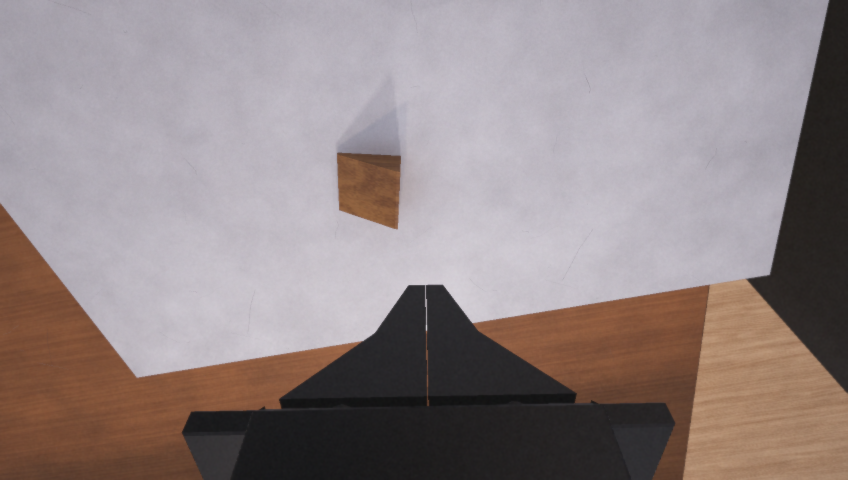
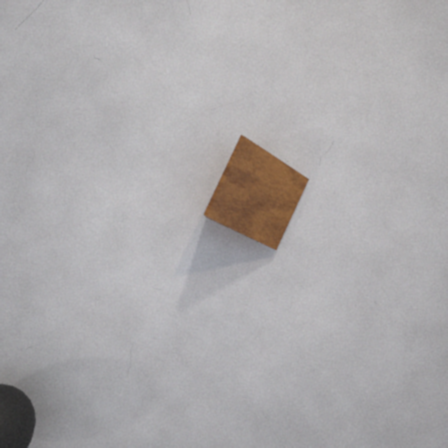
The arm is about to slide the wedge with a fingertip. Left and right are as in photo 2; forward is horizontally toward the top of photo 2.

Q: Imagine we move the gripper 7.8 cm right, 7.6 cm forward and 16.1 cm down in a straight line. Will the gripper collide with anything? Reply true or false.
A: false
